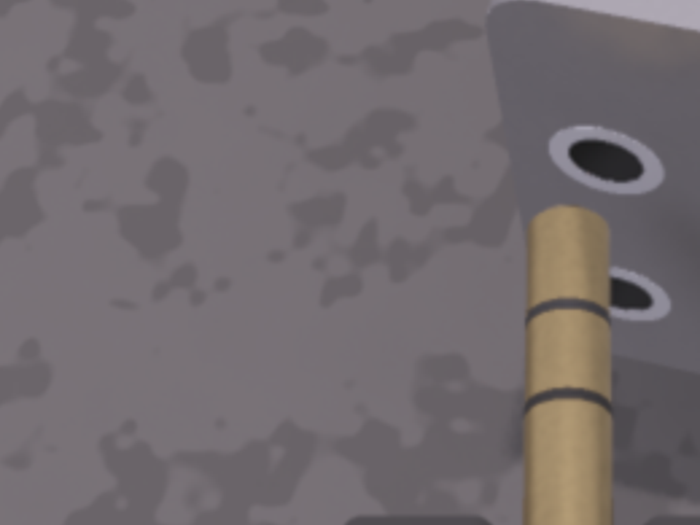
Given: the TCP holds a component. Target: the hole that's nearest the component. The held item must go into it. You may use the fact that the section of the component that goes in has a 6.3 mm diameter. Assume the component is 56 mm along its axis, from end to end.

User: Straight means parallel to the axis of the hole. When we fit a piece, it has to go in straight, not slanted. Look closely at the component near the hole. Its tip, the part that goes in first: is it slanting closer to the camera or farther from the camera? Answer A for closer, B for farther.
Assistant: B
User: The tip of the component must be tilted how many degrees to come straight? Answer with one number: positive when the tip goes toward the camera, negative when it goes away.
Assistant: +8°
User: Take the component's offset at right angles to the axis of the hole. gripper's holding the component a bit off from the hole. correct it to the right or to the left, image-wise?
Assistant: to the right
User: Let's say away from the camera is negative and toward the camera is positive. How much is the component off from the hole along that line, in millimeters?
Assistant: +7 mm
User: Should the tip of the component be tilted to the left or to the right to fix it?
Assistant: The tip should be tilted to the right.
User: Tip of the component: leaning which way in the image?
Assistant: Left
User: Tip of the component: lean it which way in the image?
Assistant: Right
